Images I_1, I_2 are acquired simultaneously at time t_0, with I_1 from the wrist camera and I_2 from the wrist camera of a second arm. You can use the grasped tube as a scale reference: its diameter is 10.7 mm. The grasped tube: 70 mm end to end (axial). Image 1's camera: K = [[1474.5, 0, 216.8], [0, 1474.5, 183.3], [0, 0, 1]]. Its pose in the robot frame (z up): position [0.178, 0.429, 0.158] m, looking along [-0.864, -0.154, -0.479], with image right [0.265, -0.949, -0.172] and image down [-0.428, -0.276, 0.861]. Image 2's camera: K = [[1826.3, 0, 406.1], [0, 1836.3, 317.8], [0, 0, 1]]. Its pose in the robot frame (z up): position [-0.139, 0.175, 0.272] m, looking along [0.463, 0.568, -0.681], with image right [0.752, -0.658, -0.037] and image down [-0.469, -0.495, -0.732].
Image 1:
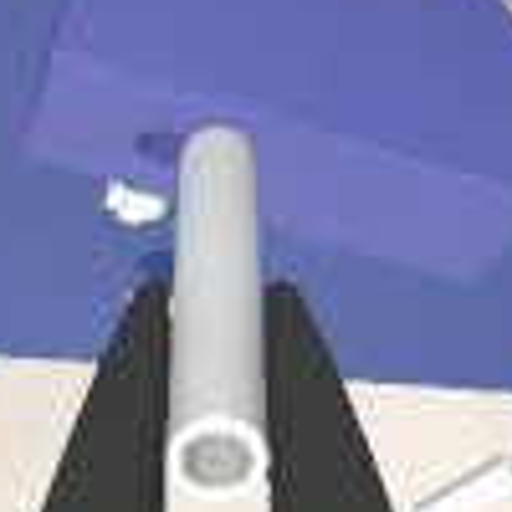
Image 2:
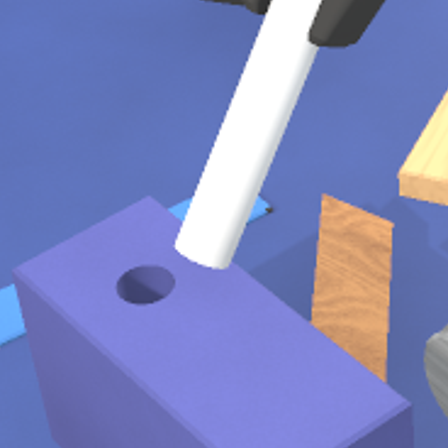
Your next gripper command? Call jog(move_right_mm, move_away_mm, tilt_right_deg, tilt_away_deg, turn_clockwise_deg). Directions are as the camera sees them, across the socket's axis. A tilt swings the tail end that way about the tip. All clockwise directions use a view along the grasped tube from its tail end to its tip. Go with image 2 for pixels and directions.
jog(-11.1, 0.2, -29, -20, 0)
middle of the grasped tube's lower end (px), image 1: (217, 161)
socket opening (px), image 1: (170, 149)
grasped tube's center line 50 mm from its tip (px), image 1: (217, 354)
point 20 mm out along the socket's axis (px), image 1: (145, 266)
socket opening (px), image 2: (145, 284)
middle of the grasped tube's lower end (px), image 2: (201, 254)
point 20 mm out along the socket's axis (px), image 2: (130, 200)
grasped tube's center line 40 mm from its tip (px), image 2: (282, 55)
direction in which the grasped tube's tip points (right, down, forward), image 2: [-0.39, 0.87, 0.29]
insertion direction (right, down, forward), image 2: [0.04, 0.73, 0.68]
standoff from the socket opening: 5.1 mm
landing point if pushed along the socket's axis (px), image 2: (205, 275)
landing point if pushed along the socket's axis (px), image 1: (223, 131)
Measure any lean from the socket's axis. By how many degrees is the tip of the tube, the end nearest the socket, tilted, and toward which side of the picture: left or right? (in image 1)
4° to the left
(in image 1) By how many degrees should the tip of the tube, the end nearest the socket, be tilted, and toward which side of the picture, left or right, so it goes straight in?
4° to the right
